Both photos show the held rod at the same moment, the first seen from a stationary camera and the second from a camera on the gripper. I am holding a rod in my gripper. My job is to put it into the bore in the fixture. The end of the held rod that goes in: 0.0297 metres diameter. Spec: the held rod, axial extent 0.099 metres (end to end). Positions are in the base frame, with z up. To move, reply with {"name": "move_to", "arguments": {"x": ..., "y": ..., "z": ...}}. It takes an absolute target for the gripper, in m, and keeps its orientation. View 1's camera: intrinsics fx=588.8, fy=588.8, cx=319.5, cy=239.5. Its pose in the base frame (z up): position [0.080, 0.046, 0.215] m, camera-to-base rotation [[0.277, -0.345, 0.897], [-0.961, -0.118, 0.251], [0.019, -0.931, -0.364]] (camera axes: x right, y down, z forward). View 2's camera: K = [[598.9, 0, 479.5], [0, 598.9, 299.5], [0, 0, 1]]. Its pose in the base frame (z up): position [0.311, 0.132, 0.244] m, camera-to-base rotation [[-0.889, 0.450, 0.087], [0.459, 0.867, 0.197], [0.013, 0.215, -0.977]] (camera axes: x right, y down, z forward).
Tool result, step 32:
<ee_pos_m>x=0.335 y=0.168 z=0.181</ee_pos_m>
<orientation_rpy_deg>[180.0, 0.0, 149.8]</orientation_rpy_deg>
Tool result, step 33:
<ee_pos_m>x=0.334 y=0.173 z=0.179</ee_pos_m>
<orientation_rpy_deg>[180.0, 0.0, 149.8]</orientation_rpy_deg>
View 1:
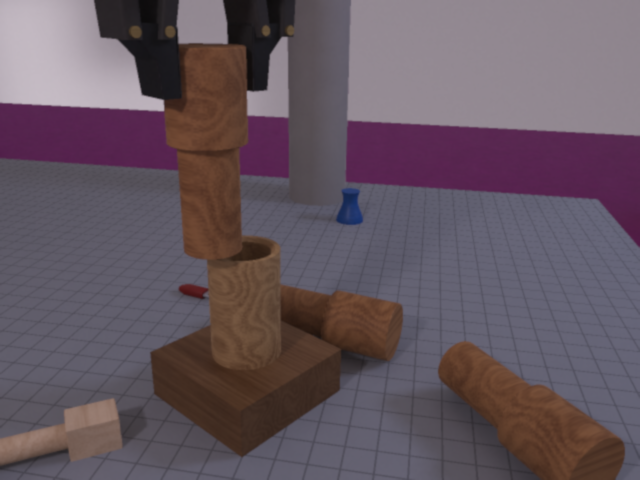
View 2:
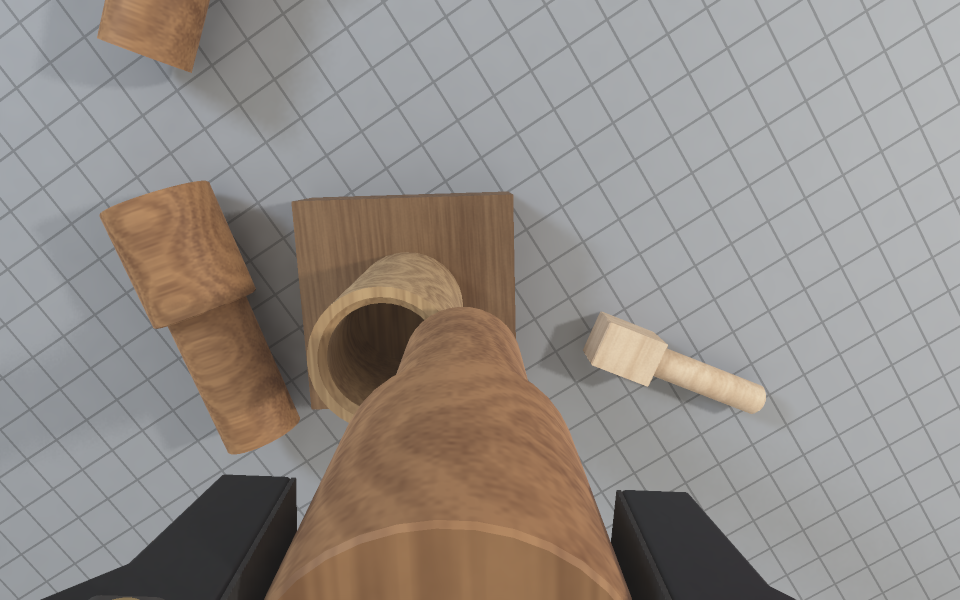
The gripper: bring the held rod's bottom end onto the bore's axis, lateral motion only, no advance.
{"name": "move_to", "arguments": {"x": 0.353, "y": 0.165, "z": 0.179}}
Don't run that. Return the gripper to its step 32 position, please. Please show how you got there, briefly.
Now at x=0.334 y=0.173 z=0.179
Move by x=0.001 y=-0.005 z=0.002
x: 0.334 + 0.001 = 0.335
y: 0.173 - 0.005 = 0.168
z: 0.179 + 0.002 = 0.181
So: {"name": "move_to", "arguments": {"x": 0.335, "y": 0.168, "z": 0.181}}
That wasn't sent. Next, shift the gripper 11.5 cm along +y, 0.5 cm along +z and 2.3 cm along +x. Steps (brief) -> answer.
Now at x=0.334 y=0.173 z=0.179
Move by x=0.023 y=0.115 z=0.005
x: 0.334 + 0.023 = 0.357
y: 0.173 + 0.115 = 0.288
z: 0.179 + 0.005 = 0.184
So: {"name": "move_to", "arguments": {"x": 0.357, "y": 0.288, "z": 0.184}}
